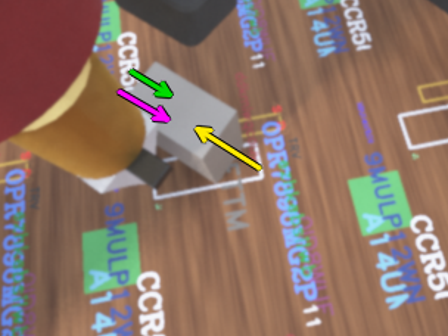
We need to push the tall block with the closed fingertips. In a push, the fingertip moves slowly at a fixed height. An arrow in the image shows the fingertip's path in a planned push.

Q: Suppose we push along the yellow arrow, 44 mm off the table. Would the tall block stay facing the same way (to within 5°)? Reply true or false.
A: true
